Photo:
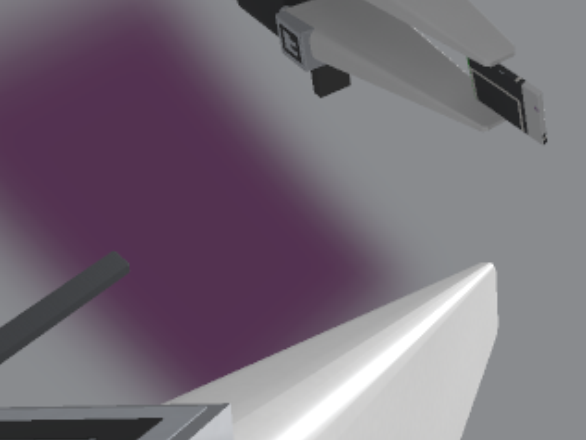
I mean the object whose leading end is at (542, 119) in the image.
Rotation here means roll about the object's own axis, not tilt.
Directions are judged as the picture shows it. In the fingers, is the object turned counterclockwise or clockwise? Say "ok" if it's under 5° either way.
Counterclockwise
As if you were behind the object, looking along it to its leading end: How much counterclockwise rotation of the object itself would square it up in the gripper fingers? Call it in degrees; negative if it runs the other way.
13
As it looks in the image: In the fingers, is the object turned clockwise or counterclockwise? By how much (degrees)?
Counterclockwise, 13°
